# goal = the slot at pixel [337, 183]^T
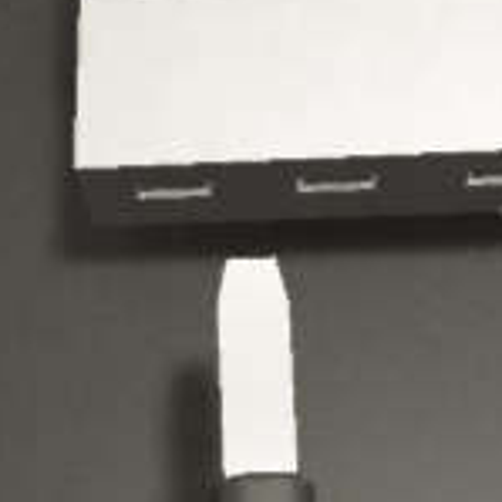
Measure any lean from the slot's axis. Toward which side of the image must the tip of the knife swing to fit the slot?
Right
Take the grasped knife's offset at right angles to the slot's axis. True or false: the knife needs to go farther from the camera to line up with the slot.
True
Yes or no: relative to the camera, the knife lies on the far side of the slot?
No
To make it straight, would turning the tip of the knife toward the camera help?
Yes
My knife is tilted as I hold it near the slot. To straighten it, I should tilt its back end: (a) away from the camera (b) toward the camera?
a
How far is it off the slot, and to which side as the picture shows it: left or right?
14.6 mm to the left
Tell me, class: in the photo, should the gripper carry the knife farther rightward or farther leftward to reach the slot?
It should carry it farther rightward.
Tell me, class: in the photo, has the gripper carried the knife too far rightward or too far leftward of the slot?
It has carried it too far leftward.
